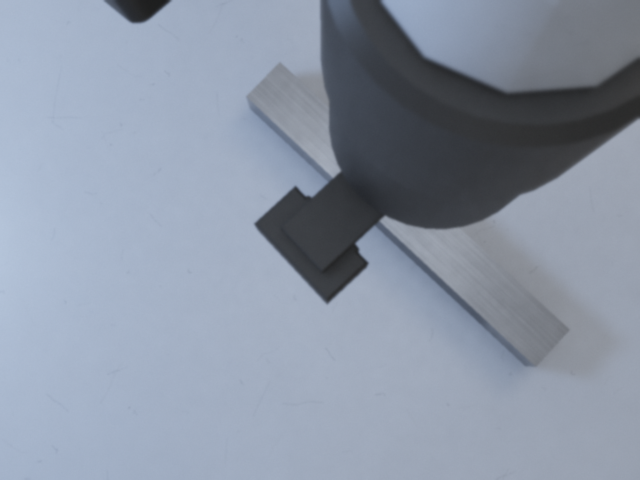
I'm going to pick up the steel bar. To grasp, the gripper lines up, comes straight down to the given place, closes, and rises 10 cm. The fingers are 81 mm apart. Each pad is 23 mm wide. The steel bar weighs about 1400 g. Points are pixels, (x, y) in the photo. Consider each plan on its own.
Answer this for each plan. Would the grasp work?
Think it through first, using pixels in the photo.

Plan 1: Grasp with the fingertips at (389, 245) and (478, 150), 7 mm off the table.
Way in: clear.
The fingers overlap it by 19 mm from their tips.
Width at the pads: 29 mm
Once gripped, the pads press on it head-on.
Weight: about 1400 g
Center of mass: (402, 214), 7 mm horizontally from the middle of where it's gripped
The pads can hold that.
Answer: Yes

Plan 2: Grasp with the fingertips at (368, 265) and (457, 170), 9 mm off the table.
Way in: clear.
The fingers overlap it by 17 mm from their tips.
Width at the pads: 29 mm
Once gripped, the pads press on it head-on.
Weight: about 1400 g
Center of mass: (402, 214), 6 mm horizontally from the middle of where it's gripped
The pads can hold that.
Answer: Yes

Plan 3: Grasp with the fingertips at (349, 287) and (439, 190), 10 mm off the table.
Way in: clear.
The fingers overlap it by 16 mm from their tips.
Width at the pads: 29 mm
Once gripped, the pads press on it head-on.
Weight: about 1400 g
Center of mass: (402, 214), 6 mm horizontally from the middle of where it's gripped
The pads can hold that.
Answer: Yes

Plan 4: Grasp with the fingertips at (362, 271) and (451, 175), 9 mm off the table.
Way in: clear.
The fingers overlap it by 17 mm from their tips.
Width at the pads: 29 mm
Once gripped, the pads press on it head-on.
Weight: about 1400 g
Center of mass: (402, 214), 6 mm horizontally from the middle of where it's gripped
The pads can hold that.
Answer: Yes

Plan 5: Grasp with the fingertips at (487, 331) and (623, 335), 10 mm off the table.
Way in: a finger hits the steel bar at (492, 326).
Answer: No

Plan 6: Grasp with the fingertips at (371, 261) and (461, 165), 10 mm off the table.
Way in: clear.
The fingers overlap it by 17 mm from their tips.
Width at the pads: 29 mm
Once gripped, the pads press on it head-on.
Weight: about 1400 g
Center of mass: (402, 214), 6 mm horizontally from the middle of where it's gripped
The pads can hold that.
Answer: Yes
